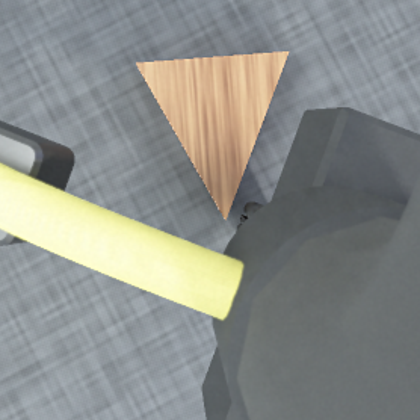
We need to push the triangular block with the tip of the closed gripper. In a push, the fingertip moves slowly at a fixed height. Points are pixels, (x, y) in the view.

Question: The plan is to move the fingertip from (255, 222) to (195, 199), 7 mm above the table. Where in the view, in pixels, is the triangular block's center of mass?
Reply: (214, 111)

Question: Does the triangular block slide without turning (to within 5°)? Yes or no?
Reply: No
